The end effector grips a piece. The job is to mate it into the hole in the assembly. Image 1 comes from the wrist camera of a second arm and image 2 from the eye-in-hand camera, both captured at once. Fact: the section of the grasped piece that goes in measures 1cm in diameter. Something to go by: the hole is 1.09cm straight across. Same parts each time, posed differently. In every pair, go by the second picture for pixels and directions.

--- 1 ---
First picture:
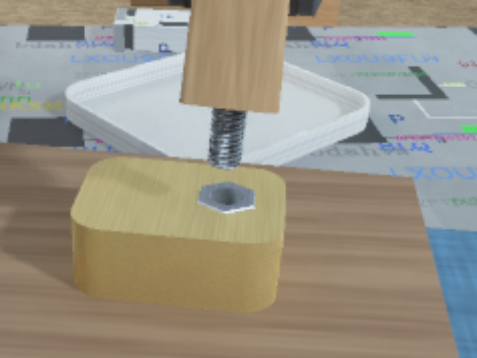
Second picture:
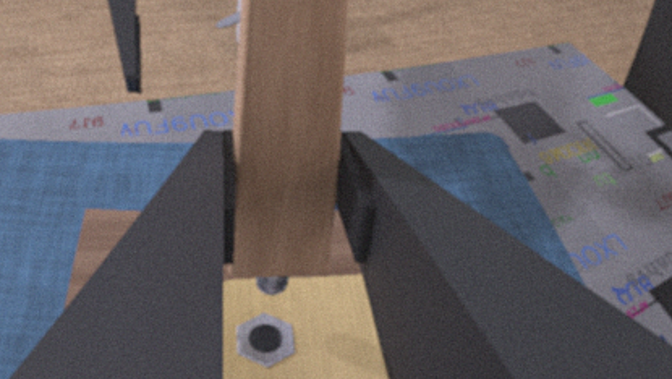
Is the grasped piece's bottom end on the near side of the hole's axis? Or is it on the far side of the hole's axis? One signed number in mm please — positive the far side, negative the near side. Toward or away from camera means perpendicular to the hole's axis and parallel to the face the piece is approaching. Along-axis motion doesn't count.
10.2
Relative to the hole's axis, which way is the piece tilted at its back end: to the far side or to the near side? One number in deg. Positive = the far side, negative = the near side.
0
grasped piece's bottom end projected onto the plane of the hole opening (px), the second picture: (267, 311)
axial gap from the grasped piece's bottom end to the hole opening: 16.5 mm

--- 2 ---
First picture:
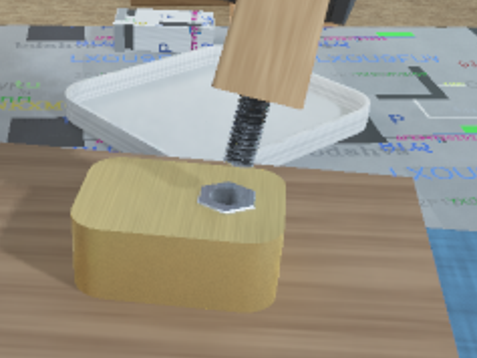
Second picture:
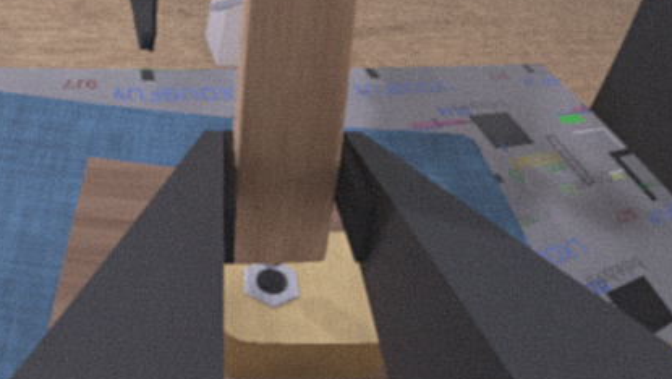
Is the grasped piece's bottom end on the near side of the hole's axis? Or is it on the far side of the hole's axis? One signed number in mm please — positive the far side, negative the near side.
0.6
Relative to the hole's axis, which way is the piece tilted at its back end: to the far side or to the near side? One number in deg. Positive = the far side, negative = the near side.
-15
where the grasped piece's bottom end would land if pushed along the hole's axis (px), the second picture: (264, 277)
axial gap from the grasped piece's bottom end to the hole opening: 12.4 mm

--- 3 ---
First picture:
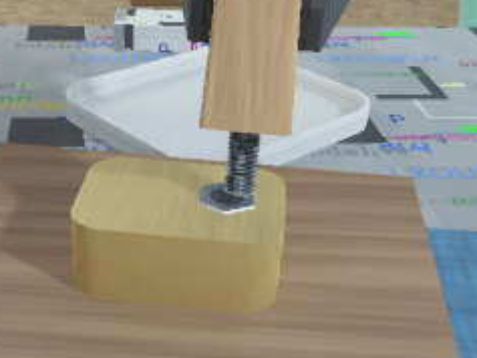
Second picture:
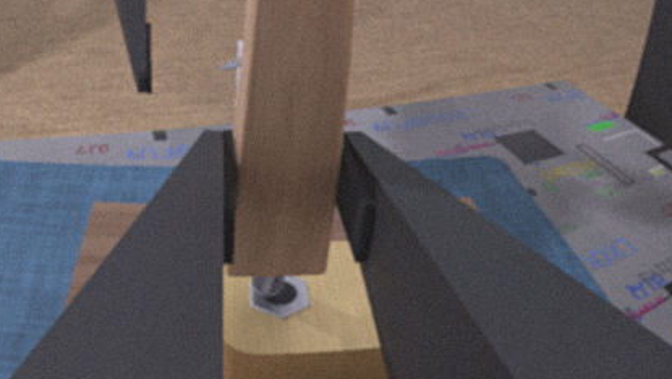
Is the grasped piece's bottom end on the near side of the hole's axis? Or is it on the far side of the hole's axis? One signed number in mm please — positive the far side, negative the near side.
0.8
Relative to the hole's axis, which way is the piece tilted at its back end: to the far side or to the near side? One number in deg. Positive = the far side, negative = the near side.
-9
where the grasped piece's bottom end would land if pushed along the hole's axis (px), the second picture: (266, 289)
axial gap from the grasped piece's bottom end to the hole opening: 2.9 mm

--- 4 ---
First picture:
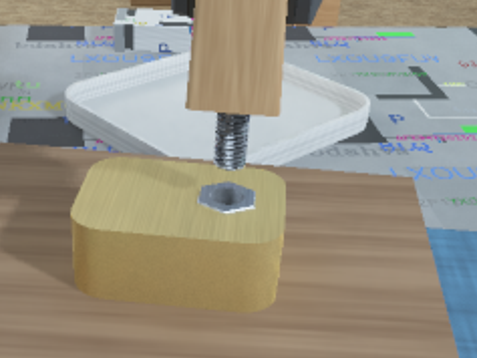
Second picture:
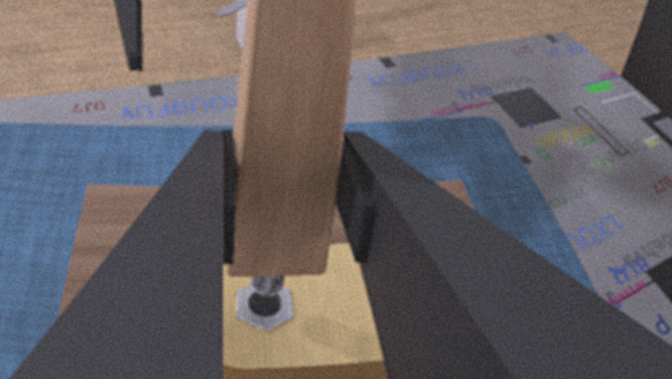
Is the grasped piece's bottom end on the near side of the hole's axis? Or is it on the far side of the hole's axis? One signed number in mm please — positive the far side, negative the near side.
0.0
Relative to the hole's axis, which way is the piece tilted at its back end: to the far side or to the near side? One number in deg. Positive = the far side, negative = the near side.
0
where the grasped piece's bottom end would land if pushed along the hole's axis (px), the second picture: (264, 302)
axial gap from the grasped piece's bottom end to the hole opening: 11.1 mm

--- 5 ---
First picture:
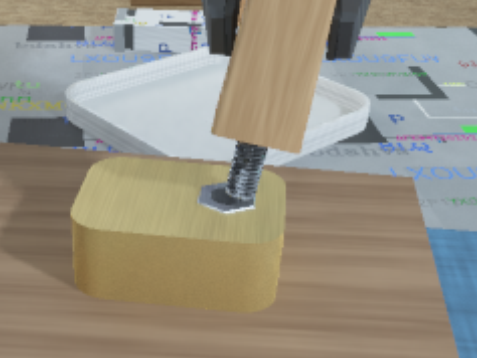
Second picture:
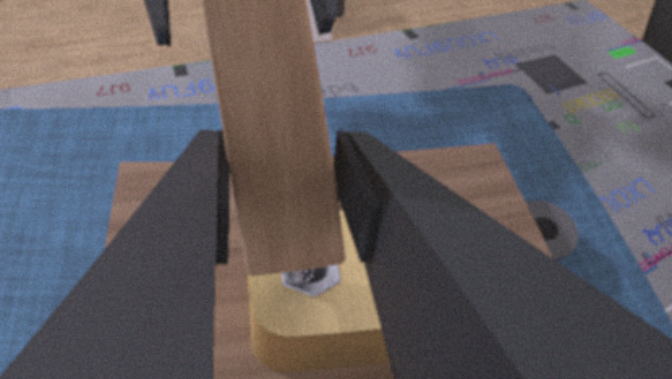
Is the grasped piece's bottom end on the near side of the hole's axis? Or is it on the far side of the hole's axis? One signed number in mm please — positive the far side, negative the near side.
-1.8
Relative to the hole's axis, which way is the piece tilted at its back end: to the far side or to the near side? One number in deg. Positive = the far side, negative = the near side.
-5
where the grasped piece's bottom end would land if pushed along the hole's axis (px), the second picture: (298, 272)
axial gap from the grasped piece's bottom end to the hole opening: 0.9 mm
